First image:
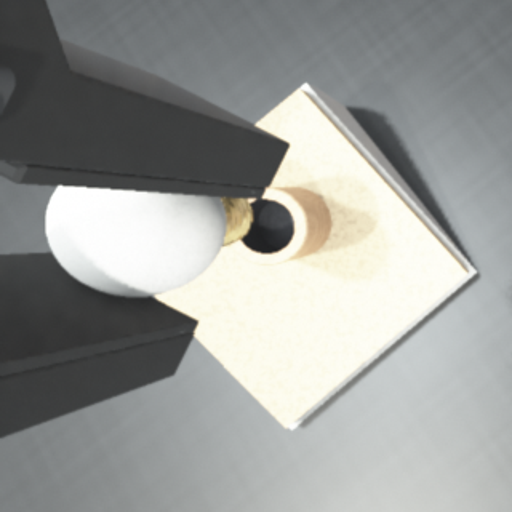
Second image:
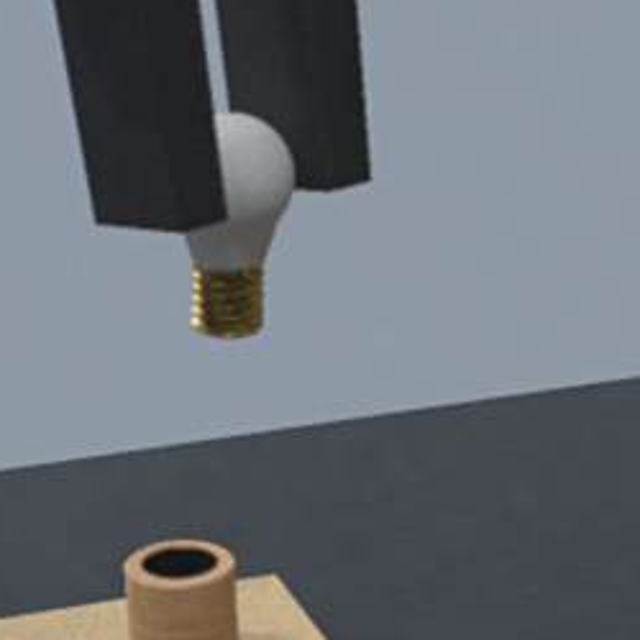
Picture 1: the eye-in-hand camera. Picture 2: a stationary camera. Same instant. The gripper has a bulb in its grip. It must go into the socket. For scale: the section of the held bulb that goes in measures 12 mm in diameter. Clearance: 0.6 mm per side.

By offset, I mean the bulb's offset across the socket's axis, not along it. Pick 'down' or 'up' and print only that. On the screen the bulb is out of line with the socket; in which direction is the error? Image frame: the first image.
up
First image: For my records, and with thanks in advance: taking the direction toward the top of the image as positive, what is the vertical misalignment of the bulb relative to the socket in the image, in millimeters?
+4 mm
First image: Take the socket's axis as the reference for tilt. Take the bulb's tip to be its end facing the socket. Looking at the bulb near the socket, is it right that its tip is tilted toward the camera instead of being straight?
No
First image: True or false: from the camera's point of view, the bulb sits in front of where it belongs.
True
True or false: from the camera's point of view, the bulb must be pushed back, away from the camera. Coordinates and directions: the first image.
True
